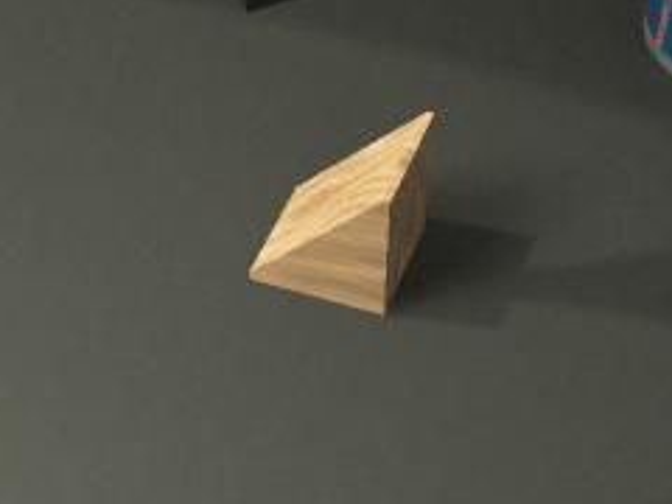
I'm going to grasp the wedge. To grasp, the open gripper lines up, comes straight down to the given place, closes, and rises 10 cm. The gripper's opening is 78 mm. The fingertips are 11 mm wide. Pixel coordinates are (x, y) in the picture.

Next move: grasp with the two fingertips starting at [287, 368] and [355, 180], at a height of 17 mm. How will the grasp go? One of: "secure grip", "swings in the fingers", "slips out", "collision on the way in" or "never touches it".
collision on the way in
